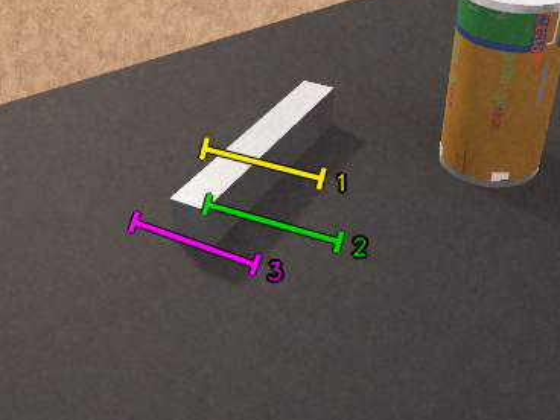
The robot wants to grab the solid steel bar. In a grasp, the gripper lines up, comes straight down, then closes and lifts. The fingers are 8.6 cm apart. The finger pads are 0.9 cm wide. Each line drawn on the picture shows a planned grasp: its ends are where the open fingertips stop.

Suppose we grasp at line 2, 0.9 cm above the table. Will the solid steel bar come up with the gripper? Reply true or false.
false
